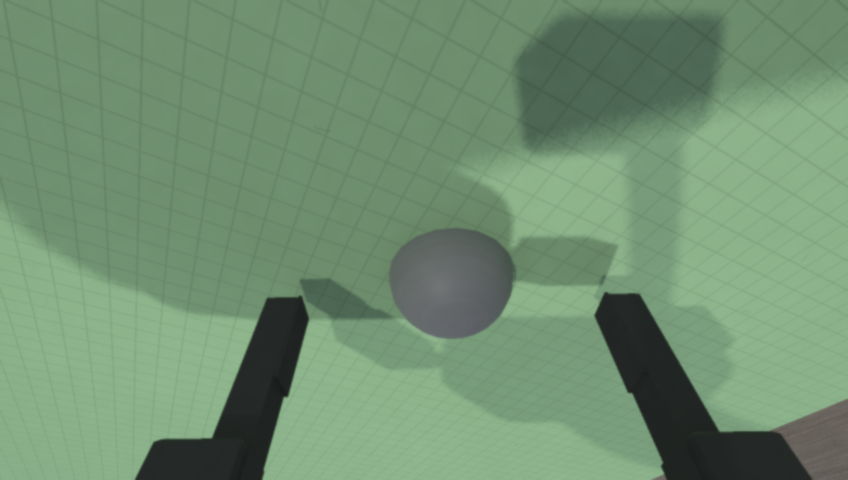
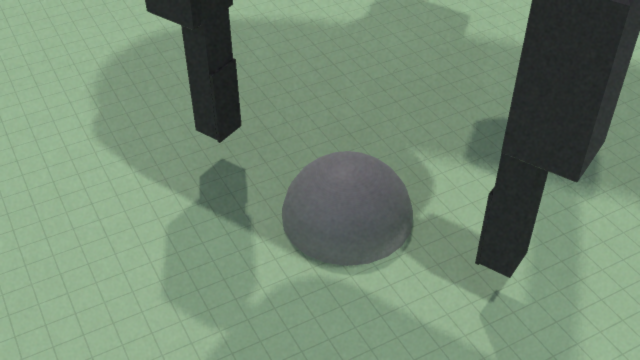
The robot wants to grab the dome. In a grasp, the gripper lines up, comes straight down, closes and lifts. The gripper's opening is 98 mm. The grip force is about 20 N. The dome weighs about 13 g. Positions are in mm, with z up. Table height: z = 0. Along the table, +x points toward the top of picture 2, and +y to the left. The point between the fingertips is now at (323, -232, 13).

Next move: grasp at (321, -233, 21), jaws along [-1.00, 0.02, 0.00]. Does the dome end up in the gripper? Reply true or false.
false
